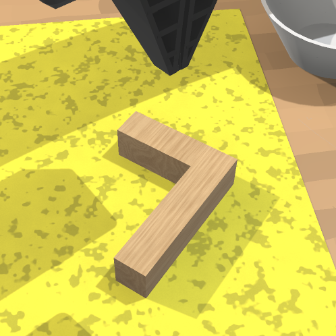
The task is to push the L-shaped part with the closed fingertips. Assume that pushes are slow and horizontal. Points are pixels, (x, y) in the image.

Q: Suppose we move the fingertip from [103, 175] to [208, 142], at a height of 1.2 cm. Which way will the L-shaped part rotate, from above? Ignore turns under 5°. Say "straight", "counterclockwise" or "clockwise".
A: clockwise
